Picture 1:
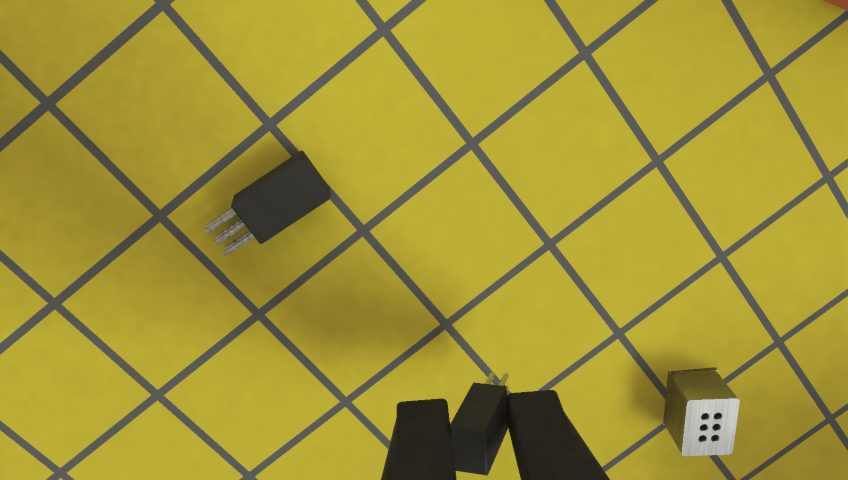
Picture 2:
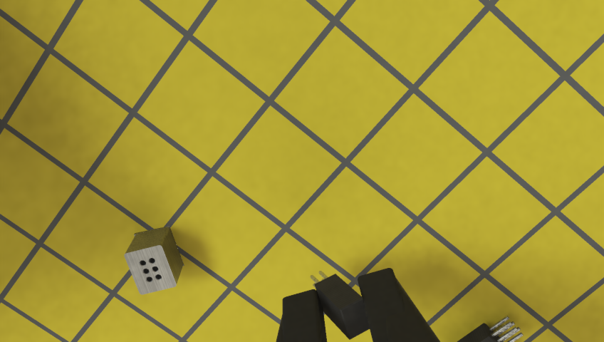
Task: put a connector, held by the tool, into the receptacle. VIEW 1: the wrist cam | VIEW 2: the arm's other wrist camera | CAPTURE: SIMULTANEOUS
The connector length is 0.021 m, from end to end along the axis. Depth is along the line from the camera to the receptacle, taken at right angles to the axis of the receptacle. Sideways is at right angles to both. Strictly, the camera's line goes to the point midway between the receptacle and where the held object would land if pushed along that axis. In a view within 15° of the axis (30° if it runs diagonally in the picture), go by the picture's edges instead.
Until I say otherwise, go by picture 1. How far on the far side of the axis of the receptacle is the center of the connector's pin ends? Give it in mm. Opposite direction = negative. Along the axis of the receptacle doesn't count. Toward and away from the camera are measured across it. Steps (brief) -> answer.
Picture 1: tip at (499, 387), receptacle at (710, 427)
Picture 2: tip at (318, 282), receptacle at (150, 270)
Let g be the gap along the axis, d the offset away from picture 1's camera, and s the offset to the right in picture 1
s ≈ -32.9 mm
In picture 1 it looks -24.7 mm out along the axis: 0.63 g + 0.77 d + 0.12 s = -24.7
In picture 2 it looks -12.6 mm out along the axis: 0.53 g - 0.36 d + 0.77 s = -12.6
Solving: g = 3.7 mm, d = -30.0 mm
Answer: -30.0

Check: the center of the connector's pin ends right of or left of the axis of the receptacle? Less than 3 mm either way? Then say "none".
left

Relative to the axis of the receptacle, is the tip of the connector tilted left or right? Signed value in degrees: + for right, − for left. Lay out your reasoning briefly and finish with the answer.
Tip at (499, 387)
20 mm back along its center line: (470, 447)
If it were straight, that would be at (515, 449)
The difference has a component of 39.8 px left
At about 6.05 px/mm, that's 39.8 / 6.05 = 6.6 mm
Its tail end leans asin(6.6 / 20) = 19° that way, so its tip points right
Answer: 19
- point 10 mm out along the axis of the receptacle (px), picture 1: (730, 457)
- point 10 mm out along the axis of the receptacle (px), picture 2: (141, 290)
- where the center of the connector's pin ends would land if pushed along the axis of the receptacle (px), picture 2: (317, 275)
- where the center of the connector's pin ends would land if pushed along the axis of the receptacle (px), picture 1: (497, 376)
